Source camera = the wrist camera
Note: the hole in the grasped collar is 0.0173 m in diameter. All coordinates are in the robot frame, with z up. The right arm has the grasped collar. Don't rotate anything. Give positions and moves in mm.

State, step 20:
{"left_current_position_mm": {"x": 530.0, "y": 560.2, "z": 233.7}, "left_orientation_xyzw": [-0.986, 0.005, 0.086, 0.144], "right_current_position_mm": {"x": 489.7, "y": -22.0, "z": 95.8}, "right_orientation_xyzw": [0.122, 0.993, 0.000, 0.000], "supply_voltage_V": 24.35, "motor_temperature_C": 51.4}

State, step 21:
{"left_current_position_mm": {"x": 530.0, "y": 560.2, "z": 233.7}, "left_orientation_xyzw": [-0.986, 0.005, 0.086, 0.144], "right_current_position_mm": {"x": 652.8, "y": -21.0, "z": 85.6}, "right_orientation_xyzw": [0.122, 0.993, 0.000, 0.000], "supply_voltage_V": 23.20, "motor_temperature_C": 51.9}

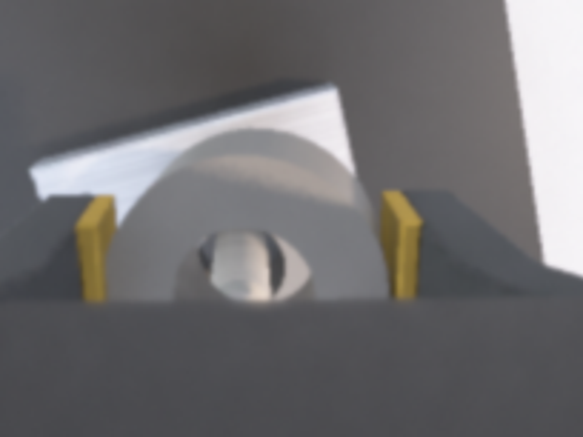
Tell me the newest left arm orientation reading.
[-0.986, 0.005, 0.086, 0.144]
